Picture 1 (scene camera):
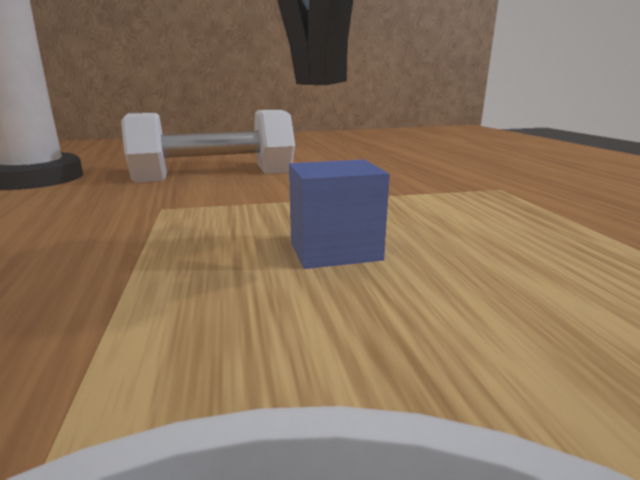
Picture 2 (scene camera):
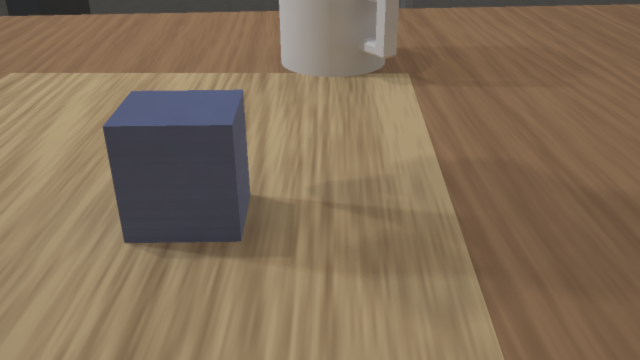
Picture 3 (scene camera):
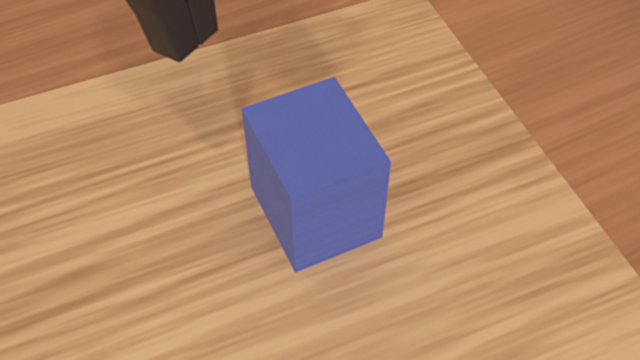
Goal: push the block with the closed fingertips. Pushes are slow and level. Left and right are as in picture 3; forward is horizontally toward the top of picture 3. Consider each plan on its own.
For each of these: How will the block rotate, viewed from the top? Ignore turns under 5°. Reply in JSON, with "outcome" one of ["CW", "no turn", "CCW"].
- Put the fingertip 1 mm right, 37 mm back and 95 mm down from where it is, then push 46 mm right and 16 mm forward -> {"outcome": "CCW"}
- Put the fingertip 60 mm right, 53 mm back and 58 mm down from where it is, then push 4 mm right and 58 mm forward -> {"outcome": "CCW"}
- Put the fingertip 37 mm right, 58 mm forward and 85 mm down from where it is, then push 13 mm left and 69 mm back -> {"outcome": "CCW"}
